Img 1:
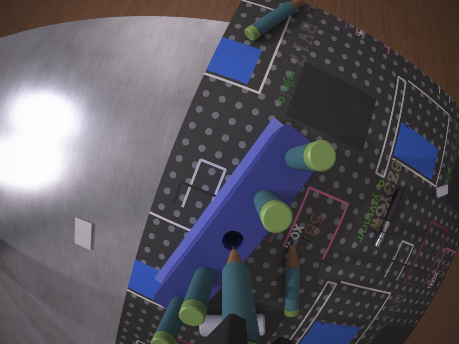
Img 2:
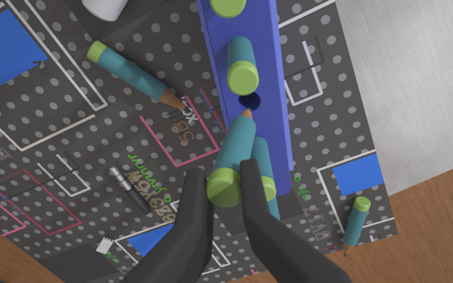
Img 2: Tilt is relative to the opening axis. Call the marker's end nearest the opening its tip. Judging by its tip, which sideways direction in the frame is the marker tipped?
Right
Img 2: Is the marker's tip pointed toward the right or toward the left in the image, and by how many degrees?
Toward the right, 9°
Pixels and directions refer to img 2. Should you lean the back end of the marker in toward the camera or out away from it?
away
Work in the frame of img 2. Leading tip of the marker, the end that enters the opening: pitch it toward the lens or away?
Toward the lens
